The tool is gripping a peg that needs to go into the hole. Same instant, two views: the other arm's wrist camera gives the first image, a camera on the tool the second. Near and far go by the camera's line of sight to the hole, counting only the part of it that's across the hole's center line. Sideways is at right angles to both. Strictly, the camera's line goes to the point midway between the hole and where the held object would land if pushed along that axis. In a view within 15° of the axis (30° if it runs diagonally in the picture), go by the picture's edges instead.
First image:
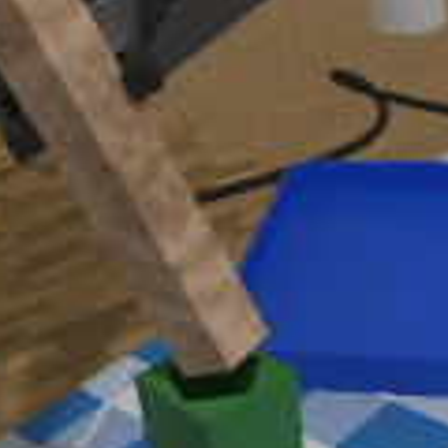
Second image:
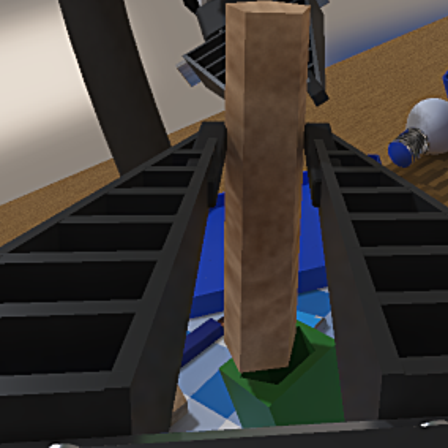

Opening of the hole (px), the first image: (214, 373)
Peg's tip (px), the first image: (225, 348)
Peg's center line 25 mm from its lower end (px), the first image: (175, 263)
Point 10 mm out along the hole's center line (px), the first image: (208, 338)
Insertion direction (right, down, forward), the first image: [0.14, 0.80, 0.58]
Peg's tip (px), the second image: (261, 345)
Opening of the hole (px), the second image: (277, 354)
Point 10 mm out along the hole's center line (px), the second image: (267, 327)
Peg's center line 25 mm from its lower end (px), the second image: (263, 274)
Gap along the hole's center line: 6 mm
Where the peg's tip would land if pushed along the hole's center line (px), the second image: (267, 361)
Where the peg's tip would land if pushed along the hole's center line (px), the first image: (227, 368)
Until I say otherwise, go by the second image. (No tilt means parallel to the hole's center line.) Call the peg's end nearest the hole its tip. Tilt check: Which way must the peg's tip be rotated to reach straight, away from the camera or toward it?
The tip must be rotated 10° toward the camera.
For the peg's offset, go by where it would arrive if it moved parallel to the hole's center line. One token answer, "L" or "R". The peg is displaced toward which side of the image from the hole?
L
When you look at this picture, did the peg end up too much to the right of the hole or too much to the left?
left
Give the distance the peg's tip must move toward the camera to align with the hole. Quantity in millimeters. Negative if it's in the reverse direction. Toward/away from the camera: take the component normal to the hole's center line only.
0
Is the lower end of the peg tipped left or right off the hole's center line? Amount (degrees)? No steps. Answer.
18° left
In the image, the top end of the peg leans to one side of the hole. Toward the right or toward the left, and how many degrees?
Toward the right, 18°
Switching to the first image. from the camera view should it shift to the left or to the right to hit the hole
to the left
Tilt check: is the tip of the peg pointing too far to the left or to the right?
right
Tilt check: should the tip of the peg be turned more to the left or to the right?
left
